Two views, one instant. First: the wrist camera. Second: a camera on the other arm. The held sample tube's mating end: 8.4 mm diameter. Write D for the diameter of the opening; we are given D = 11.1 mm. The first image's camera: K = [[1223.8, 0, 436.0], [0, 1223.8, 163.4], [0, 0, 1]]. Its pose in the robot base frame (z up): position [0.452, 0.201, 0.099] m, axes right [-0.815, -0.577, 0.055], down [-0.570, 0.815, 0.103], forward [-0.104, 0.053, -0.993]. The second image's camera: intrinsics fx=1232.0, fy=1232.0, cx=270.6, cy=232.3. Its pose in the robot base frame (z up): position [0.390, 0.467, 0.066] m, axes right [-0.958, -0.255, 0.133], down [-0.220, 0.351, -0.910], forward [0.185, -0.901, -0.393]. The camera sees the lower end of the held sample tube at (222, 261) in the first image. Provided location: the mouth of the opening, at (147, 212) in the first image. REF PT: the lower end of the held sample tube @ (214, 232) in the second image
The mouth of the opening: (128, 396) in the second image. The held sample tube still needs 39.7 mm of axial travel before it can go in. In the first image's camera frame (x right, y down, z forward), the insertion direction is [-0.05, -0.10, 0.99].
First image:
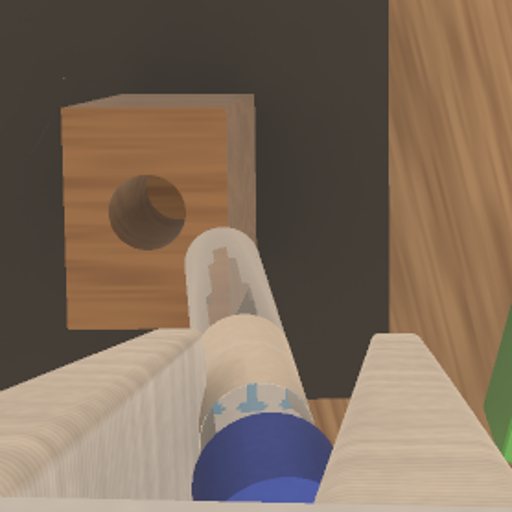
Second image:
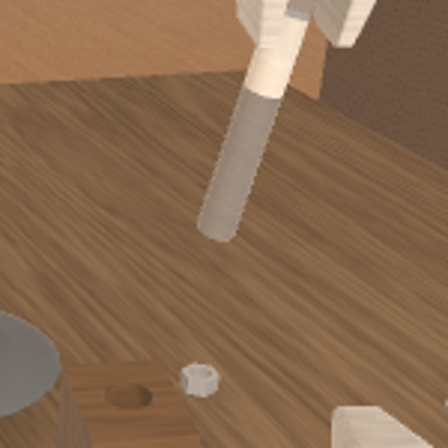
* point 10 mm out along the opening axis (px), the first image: (134, 223)
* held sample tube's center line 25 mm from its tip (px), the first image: (236, 329)
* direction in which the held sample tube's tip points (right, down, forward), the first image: [-0.22, -0.18, 0.96]
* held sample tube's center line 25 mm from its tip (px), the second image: (250, 128)
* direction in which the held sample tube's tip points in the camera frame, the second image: [-0.31, 0.86, 0.39]
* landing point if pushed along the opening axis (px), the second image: (194, 391)
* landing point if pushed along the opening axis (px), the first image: (254, 211)

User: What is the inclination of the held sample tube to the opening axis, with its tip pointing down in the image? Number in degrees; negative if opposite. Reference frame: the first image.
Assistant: -4.6

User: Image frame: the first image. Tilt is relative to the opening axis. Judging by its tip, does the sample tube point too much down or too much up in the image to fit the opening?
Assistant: up

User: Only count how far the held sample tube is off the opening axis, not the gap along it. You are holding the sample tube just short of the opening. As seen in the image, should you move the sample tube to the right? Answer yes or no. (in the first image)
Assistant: No

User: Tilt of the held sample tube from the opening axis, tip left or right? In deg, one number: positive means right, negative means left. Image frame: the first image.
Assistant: -9.6

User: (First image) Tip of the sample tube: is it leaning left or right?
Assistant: Left.

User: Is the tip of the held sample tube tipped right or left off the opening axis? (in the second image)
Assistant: left
